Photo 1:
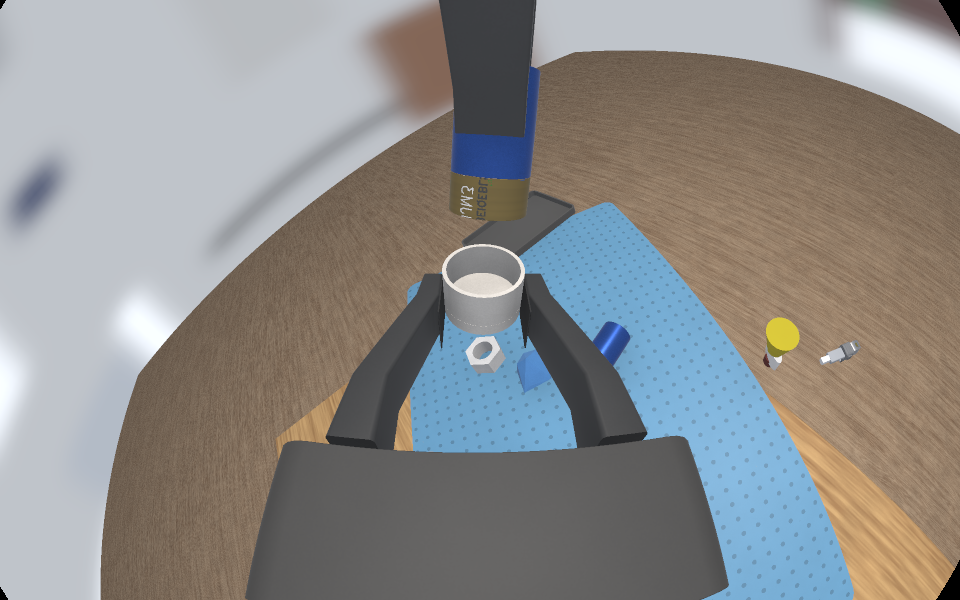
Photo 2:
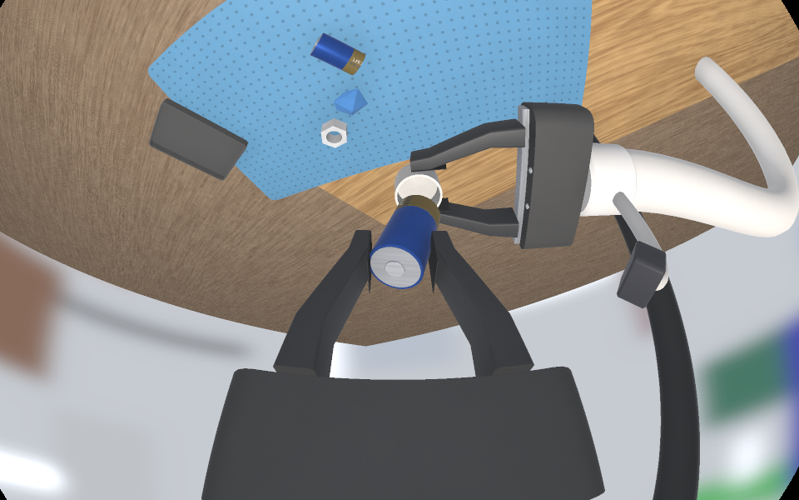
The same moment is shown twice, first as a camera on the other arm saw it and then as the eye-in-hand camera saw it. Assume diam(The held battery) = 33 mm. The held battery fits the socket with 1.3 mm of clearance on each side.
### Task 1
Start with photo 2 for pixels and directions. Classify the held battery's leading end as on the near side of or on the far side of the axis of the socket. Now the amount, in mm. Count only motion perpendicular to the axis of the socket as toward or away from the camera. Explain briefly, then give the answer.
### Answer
Photo 2: tip at [418, 214], socket at [418, 196]
Photo 1: tip at [487, 210], socket at [483, 268]
Let g be the gap along the axis, d the offset away from photo 2's camera, and s the offset to the right in photo 2
s ≈ -2.4 mm
In photo 2 it looks 13.4 mm out along the axis: 0.48 g + 0.88 d + 0.01 s = 13.4
In photo 1 it looks 24.8 mm out along the axis: 0.77 g - 0.03 d - 0.64 s = 24.8
Solving: g = 30.2 mm, d = -1.2 mm
So: near side, 1.2 mm

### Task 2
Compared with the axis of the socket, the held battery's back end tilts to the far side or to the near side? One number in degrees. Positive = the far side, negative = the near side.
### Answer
-4

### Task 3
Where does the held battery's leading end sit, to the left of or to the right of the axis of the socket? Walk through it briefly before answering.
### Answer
Tip at [418, 214], socket at [418, 196]
Gap along the axis ≈ 30.3 mm
Pushed straight in, it lands at [415, 195]
Its miss has a component of 2.9 px left
Scale that way ≈ 1.22 px/mm
Offset = 2.9 / 1.22 = 2.4 mm
So: left
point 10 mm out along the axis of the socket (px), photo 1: [484, 251]
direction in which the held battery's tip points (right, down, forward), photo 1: [-0.06, 0.87, 0.48]
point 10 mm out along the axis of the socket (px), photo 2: [419, 202]
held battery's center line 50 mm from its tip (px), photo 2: [400, 256]
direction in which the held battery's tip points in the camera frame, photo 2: [0.28, -0.59, 0.76]
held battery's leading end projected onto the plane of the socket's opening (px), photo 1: [485, 265]
